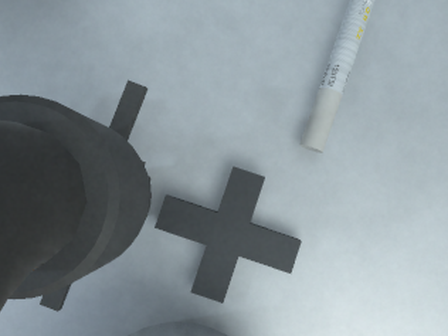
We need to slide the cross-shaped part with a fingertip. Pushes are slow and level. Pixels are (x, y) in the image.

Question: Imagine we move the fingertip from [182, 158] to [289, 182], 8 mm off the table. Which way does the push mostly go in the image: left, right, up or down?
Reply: right

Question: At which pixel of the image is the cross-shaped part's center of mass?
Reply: [228, 233]

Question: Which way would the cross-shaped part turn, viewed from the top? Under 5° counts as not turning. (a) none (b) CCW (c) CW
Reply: c
